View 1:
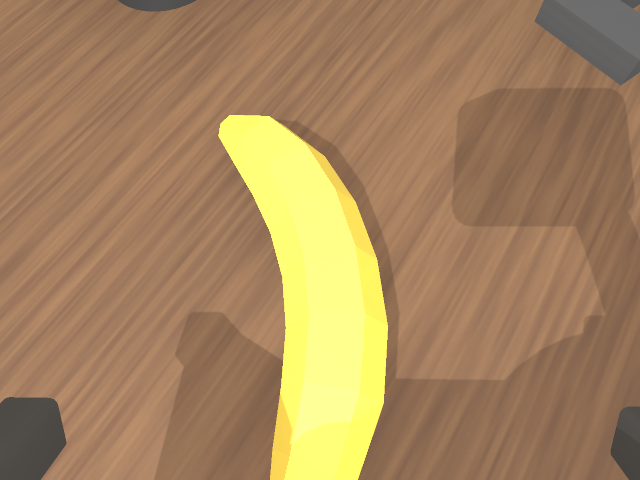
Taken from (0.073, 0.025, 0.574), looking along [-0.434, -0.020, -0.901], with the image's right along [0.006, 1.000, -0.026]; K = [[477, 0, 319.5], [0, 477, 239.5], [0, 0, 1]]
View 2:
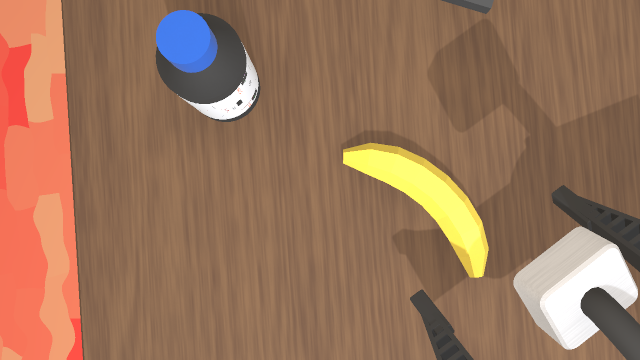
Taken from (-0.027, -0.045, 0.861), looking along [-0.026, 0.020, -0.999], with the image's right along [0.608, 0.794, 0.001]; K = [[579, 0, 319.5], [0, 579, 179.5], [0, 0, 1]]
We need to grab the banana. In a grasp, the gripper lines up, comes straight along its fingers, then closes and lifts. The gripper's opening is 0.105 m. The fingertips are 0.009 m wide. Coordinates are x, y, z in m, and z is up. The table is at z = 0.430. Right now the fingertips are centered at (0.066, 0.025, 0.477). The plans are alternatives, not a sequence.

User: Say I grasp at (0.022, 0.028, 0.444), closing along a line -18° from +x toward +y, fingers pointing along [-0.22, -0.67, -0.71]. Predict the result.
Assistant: A finger hits the banana on the way in.

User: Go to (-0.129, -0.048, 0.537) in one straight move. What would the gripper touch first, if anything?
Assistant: Nothing

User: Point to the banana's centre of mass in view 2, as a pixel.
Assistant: (429, 196)

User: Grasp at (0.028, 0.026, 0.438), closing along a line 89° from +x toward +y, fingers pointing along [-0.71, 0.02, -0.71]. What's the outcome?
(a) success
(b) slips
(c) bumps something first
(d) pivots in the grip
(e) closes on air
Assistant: a

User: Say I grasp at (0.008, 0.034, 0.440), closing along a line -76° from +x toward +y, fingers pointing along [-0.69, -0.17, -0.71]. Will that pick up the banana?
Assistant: Yes.

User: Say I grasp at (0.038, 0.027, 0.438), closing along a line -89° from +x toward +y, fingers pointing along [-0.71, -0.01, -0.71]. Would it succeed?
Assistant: Yes.

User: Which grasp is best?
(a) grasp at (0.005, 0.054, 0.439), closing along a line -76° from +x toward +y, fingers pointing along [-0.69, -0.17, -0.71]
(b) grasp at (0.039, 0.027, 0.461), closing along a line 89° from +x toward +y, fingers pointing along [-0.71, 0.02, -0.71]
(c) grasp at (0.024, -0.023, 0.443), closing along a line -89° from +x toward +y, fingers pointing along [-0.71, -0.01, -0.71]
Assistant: (a)

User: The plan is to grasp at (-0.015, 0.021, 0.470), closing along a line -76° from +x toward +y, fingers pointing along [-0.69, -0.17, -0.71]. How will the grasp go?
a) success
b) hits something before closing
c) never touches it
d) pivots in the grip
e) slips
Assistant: c

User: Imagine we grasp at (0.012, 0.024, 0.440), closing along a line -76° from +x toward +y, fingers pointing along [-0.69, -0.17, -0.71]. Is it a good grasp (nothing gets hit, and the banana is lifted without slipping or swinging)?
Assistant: Yes.
